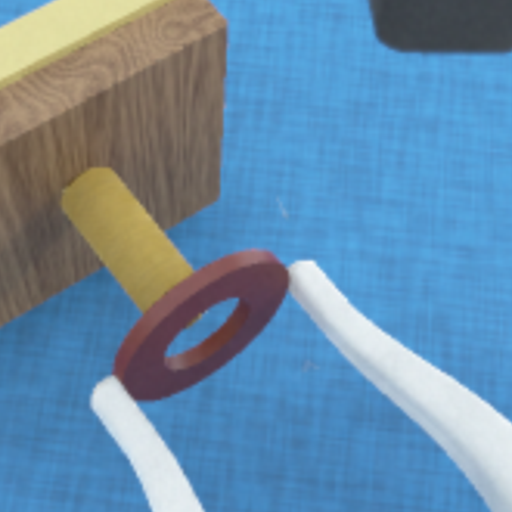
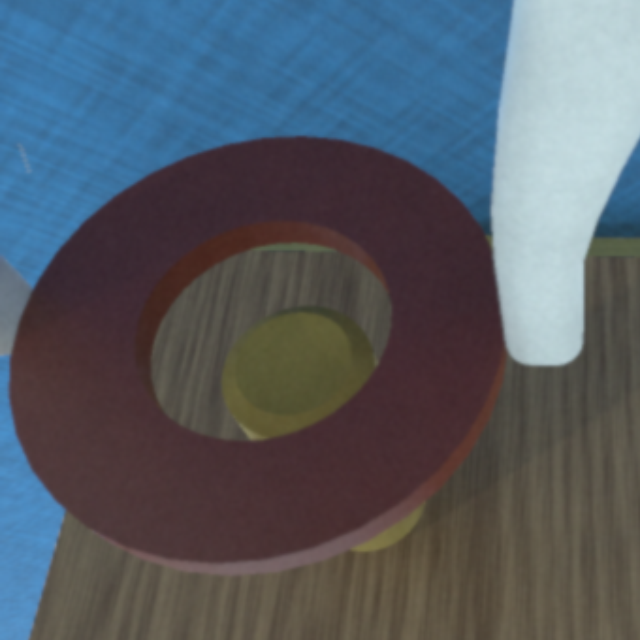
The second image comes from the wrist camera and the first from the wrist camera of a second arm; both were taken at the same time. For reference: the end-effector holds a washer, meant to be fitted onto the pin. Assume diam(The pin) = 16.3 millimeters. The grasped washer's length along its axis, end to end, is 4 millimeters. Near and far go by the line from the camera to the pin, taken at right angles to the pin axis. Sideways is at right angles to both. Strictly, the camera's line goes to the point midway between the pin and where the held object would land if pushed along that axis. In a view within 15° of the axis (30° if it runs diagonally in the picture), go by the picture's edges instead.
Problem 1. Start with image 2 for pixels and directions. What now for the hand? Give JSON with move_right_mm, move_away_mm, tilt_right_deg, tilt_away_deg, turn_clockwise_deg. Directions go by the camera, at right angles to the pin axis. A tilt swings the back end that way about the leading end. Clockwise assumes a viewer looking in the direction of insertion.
{"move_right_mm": 0.6, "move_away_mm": -2.0, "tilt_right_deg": 0, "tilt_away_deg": 0, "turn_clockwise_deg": 0}

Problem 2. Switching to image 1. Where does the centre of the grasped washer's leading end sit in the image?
(197, 320)

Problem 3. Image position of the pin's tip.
(187, 316)

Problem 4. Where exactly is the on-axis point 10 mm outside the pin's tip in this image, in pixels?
(211, 347)

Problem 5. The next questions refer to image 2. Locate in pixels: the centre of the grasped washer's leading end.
(276, 343)

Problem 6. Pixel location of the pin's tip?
(294, 362)

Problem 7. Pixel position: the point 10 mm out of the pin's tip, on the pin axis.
(268, 317)

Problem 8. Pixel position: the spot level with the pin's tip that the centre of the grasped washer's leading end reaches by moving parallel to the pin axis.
(280, 350)

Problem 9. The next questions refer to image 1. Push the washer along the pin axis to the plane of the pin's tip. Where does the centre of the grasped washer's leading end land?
(193, 315)
